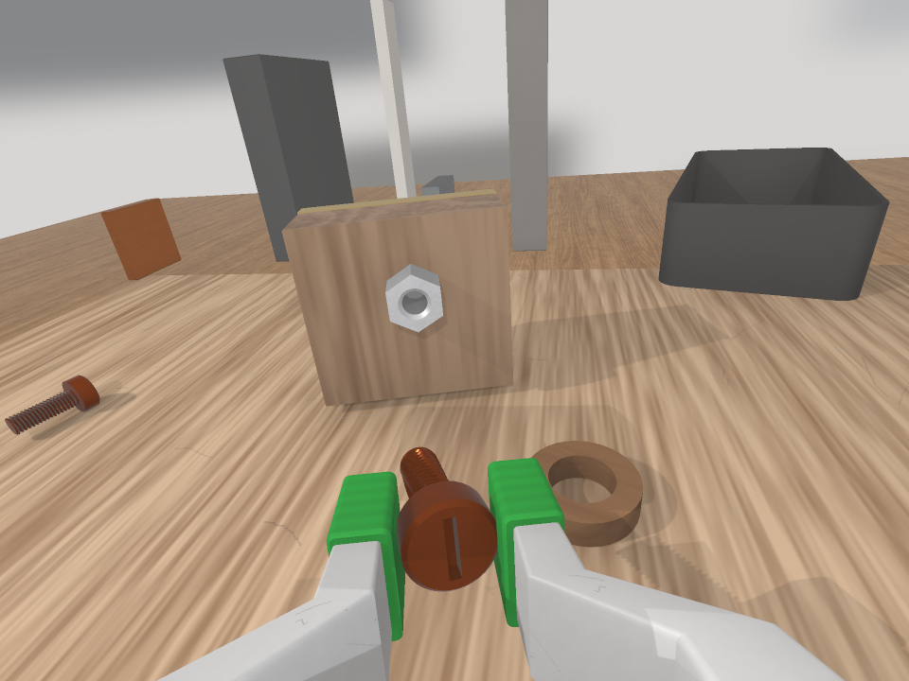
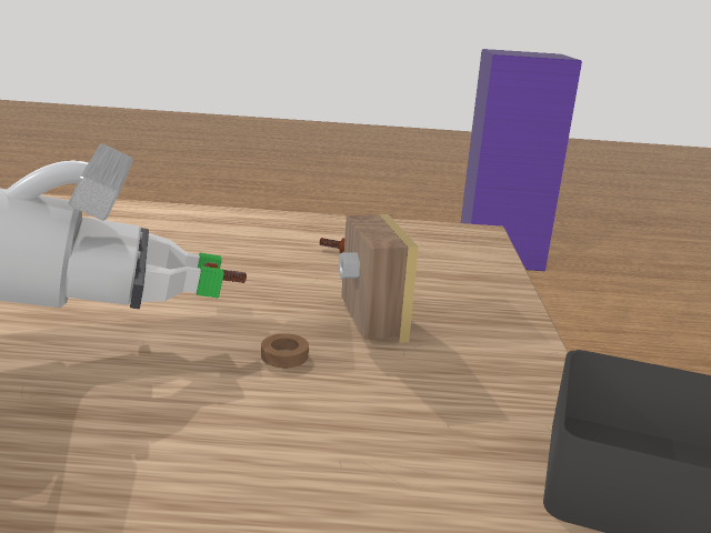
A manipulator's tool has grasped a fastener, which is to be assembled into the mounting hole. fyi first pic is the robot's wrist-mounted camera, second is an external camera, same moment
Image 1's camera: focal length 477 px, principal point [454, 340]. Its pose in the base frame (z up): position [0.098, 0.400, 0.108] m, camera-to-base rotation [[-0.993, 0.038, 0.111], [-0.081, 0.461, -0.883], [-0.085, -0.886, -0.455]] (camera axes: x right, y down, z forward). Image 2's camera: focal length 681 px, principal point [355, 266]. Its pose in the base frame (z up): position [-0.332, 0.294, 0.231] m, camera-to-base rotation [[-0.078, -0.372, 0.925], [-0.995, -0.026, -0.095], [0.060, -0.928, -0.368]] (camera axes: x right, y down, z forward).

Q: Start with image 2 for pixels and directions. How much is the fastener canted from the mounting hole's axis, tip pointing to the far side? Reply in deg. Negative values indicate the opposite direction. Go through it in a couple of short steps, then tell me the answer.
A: If it were straight, the fastener would be seen about 85° from end-on
It's seen about 69° from end-on
Its tail end leans 85 - 69 = 16° to the near side, so its tip points to the far side
So: 16

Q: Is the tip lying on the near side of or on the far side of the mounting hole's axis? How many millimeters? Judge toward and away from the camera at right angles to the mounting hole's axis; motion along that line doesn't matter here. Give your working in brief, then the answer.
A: Image 2: tip at [244, 277], mounting hole at [341, 266]
Image 1: tip at [418, 464], mounting hole at [414, 304]
Let g be the gap along the axis, d the offset away from image 2's camera, and s the offset downward in image 2
s ≈ 5.8 mm
In image 2 it looks 68.8 mm out along the axis: 0.97 g + 0.22 d = 68.8
In image 1 it looks 0.2 mm across the axis (right is positive): -0.88 d + 0.48 s = 0.2
Solving: g = 70.3 mm, d = 2.9 mm
So: 2.9 mm to the far side

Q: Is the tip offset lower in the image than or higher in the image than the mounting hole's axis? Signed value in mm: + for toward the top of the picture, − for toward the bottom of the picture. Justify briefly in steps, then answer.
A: Tip at [244, 277], mounting hole at [341, 266]
Gap along the axis ≈ 69.9 mm
Pushed straight in, it lands at [340, 274]
Its miss has a component of 7.9 px toward the bottom of the picture
Scale that way ≈ 1.36 px/mm
Offset = 7.9 / 1.36 = 5.8 mm
So: -5.8

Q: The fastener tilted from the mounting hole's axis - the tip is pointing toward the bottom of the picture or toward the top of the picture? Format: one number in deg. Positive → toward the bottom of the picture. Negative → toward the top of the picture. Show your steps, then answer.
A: Tip at [244, 277]
10 mm back along its center line: [231, 276]
If it were straight, that would be at [230, 278]
The difference has a component of 2.2 px toward the top of the picture
At about 1.42 px/mm, that's 2.2 / 1.42 = 1.5 mm
Its tail end leans asin(1.5 / 10) = 9° that way, so its tip points toward the bottom of the picture
So: 9
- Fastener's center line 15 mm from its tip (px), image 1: [433, 501]
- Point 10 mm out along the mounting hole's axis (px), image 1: [415, 316]
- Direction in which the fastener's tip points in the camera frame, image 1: [-0.25, -0.19, 0.95]
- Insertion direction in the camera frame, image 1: [-0.08, -0.45, 0.89]
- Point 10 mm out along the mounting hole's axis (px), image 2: [327, 266]
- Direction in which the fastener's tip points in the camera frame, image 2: [0.86, 0.12, 0.49]
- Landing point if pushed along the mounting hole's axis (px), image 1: [415, 322]
